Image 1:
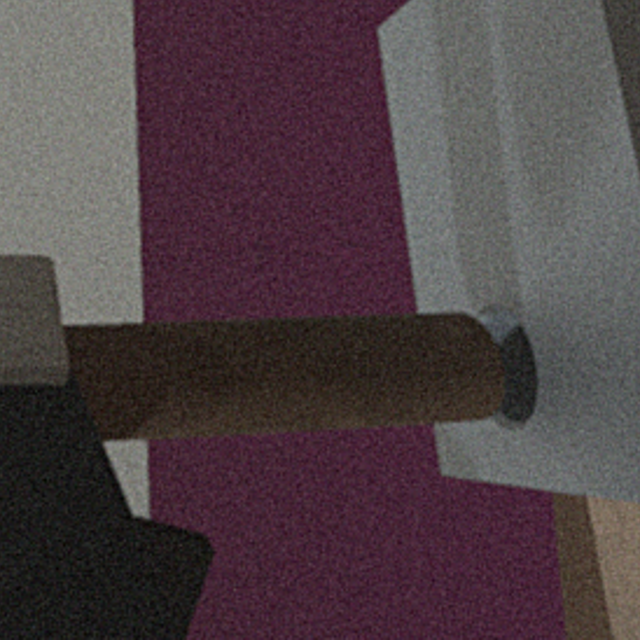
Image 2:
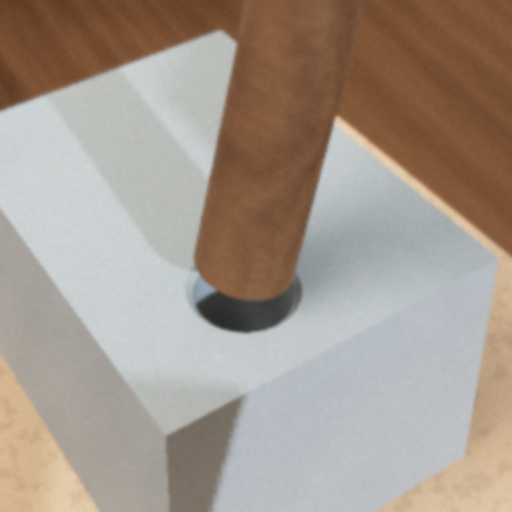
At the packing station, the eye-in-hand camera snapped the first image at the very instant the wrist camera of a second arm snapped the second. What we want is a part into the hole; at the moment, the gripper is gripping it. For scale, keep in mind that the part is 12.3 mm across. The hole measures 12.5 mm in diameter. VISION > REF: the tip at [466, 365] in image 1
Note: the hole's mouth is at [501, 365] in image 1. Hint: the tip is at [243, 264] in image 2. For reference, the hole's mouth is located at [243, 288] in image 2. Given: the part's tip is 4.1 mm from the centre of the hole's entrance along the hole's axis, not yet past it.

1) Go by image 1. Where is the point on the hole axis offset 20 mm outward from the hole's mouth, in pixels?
[329, 365]
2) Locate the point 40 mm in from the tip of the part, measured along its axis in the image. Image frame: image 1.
[140, 380]
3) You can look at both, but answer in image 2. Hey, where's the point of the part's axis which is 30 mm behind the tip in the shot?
[293, 53]
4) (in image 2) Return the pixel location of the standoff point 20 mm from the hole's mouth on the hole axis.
[244, 162]
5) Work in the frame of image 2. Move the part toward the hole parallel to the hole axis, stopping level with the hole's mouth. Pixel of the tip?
[243, 288]
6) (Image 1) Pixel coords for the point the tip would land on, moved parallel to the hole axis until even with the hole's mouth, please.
[501, 365]
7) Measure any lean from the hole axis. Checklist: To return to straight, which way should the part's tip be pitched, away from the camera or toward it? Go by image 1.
The tip should be pitched 10° toward the camera.
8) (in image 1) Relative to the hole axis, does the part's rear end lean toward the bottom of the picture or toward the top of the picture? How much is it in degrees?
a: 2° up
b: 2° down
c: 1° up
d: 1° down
b
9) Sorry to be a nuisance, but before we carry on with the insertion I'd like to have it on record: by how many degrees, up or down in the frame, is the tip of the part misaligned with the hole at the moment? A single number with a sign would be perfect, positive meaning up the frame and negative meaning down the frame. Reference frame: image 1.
+2°
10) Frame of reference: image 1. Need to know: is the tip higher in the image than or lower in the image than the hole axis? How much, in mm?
0 mm
